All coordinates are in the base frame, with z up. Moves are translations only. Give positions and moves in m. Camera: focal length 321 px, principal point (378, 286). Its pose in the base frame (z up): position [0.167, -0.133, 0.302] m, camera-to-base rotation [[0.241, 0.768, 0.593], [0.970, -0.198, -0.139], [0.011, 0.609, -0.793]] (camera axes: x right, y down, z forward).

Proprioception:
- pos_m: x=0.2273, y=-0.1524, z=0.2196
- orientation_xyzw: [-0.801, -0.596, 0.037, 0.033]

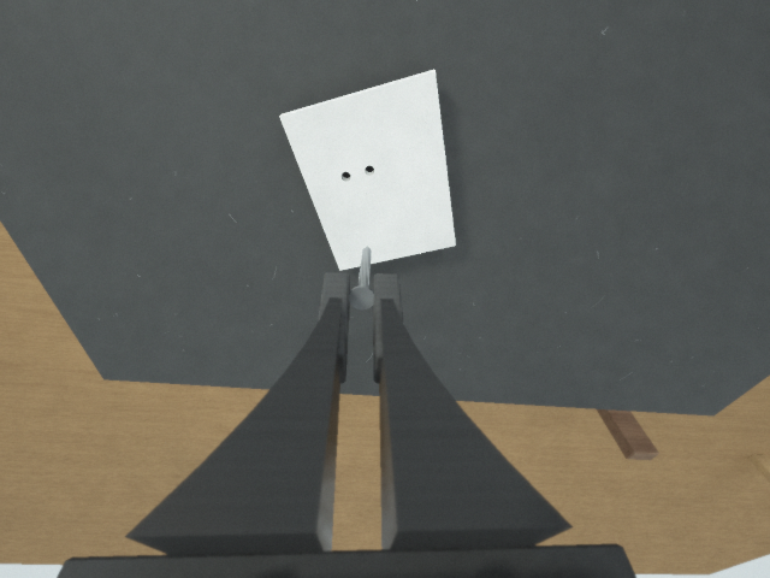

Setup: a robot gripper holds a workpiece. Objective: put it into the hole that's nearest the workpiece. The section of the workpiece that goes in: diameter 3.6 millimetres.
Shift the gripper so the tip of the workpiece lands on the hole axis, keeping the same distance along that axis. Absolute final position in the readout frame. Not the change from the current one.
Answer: x=0.2244, y=-0.1517, z=0.2196
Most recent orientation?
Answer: [-0.801, -0.596, 0.037, 0.033]
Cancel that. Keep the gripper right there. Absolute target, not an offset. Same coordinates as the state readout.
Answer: x=0.2273, y=-0.1524, z=0.2196
